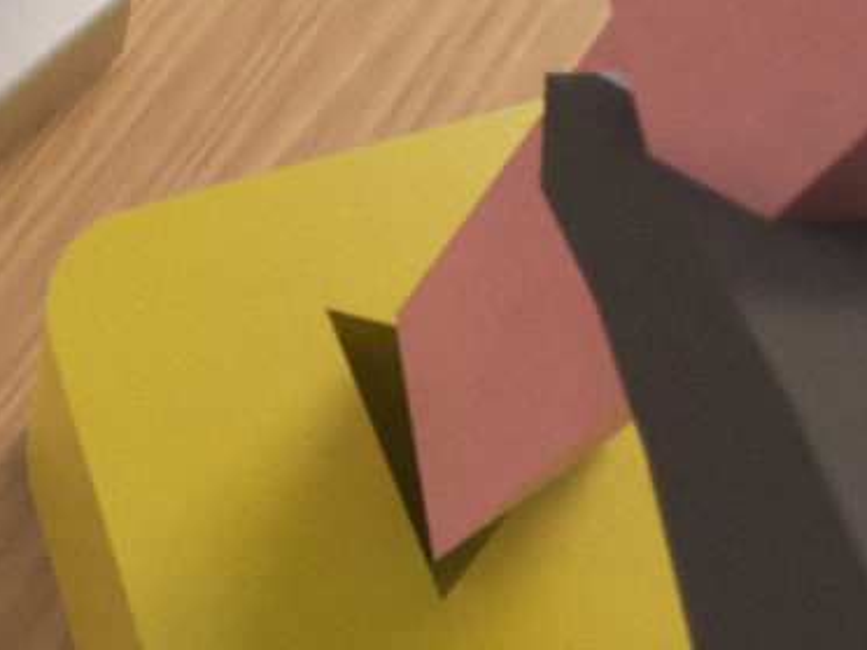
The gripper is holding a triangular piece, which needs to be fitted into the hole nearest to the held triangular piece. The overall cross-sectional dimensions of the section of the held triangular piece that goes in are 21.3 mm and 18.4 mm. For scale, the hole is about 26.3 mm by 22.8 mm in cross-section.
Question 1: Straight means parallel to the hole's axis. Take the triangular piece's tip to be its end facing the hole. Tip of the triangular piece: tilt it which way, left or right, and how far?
3° to the right
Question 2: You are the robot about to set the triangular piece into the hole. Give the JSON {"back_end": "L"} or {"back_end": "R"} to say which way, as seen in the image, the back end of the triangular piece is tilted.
{"back_end": "R"}
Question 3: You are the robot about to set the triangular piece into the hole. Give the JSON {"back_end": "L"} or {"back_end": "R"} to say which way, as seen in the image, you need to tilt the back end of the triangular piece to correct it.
{"back_end": "L"}
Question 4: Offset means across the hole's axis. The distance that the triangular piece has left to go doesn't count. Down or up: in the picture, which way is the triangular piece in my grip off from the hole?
down
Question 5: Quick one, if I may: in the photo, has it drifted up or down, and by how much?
Down, 1 mm
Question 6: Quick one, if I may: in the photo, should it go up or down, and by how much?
Up, 1 mm
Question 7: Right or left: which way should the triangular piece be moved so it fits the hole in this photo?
left
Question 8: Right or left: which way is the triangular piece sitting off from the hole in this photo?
right
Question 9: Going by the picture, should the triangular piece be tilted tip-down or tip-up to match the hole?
tip-up
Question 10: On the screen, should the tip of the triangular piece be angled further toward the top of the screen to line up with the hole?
Yes
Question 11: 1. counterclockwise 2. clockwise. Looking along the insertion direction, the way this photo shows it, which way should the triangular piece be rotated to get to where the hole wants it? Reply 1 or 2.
1
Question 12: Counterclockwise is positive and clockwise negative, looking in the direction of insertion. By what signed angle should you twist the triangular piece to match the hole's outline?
+15°
